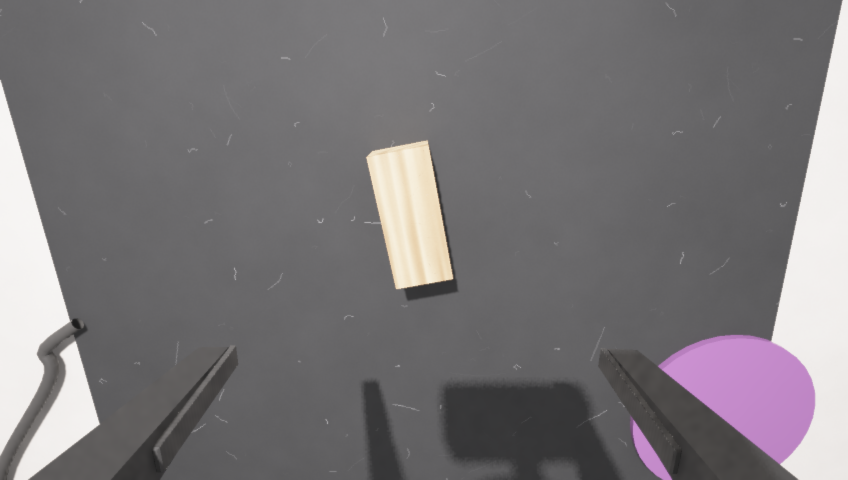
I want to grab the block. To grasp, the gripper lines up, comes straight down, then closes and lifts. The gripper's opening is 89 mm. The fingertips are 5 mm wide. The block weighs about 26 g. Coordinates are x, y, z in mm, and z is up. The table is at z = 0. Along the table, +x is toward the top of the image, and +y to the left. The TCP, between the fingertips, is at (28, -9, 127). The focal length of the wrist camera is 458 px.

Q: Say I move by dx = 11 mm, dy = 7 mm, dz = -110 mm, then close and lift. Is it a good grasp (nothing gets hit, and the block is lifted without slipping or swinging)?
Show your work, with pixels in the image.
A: Open fingertips: (310, 209) and (500, 211)
Their height above the table: 17 mm
Way in: clear.
The fingers overlap it by 8 mm from their tips.
Width at the pads: 28 mm
Once gripped, the pads press on it about 10° from head-on.
Weight: about 26 g
Center of mass: (412, 214), 3 mm horizontally from the middle of where it's gripped
The pads can hold that.
Answer: Yes.
